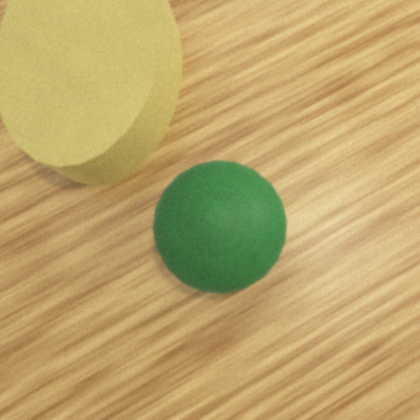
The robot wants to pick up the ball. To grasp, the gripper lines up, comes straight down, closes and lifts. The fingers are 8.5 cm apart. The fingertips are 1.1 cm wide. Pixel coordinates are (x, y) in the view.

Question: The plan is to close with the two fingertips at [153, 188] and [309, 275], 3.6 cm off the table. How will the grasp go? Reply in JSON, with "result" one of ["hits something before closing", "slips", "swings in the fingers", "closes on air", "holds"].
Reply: {"result": "holds"}
